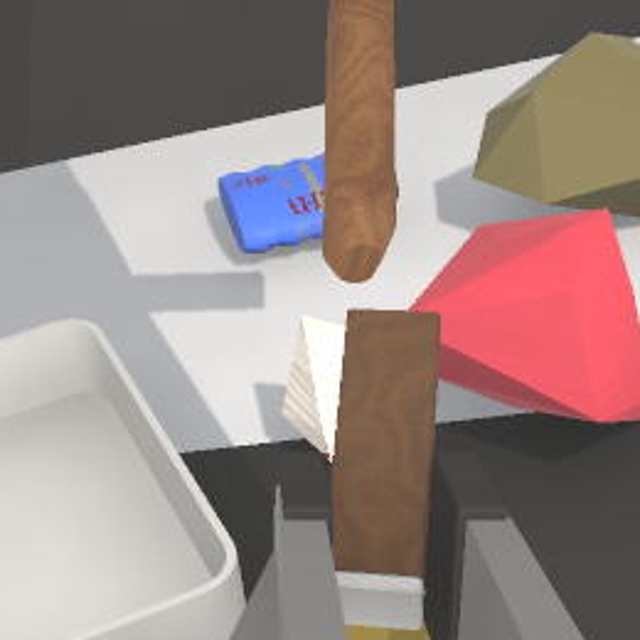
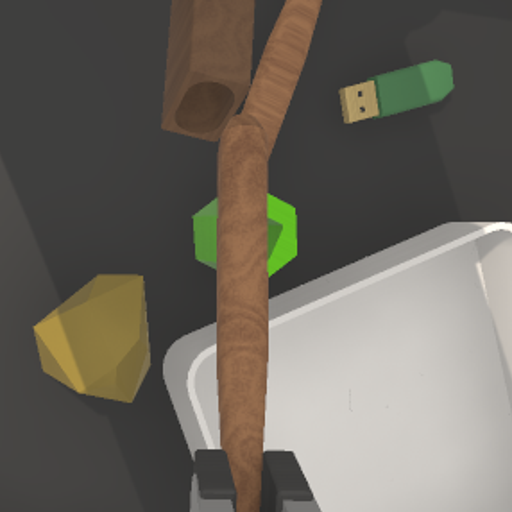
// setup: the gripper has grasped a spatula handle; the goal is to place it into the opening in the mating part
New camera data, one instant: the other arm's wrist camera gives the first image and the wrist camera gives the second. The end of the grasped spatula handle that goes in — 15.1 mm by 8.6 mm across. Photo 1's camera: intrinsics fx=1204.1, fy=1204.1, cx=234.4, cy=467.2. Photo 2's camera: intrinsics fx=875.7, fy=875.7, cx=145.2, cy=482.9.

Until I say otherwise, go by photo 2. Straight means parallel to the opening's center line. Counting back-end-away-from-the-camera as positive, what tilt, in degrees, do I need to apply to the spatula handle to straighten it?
-5 degrees
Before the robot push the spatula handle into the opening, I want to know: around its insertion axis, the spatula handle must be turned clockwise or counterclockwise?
Clockwise
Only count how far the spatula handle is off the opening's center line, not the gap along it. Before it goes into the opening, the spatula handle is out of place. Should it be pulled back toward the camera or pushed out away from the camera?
Pushed out
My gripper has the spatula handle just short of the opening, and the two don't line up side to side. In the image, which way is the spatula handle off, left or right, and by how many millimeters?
Right, 7.5 mm
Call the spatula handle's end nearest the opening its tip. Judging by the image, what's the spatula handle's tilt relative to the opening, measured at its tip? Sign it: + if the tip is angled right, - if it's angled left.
-3°
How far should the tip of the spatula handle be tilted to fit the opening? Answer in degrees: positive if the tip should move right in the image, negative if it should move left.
+3°
